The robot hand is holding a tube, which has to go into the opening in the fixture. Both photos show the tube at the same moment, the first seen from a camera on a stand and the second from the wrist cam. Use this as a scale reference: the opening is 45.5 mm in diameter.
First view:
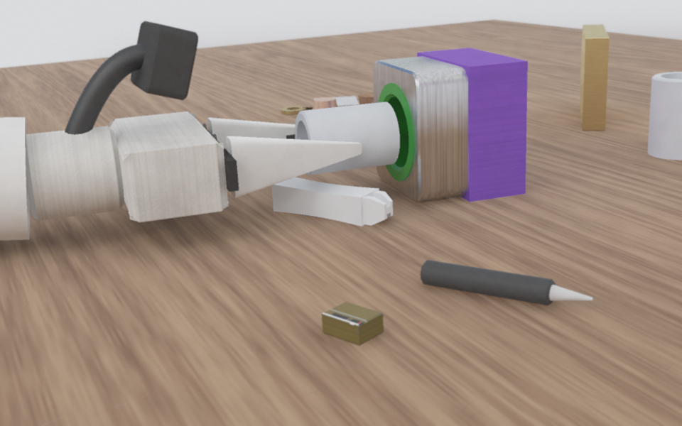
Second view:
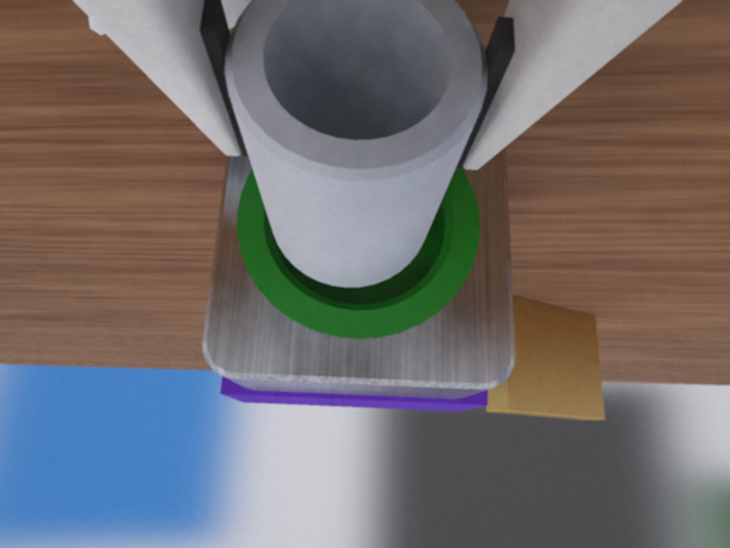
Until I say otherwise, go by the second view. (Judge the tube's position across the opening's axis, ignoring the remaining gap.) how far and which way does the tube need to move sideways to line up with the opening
2 mm right
